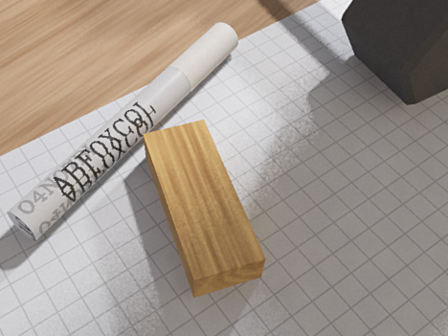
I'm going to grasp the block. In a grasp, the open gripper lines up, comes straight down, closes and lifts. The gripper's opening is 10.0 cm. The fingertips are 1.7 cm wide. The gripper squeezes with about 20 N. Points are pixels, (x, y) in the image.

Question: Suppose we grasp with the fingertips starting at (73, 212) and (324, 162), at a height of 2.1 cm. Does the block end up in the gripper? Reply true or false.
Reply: false
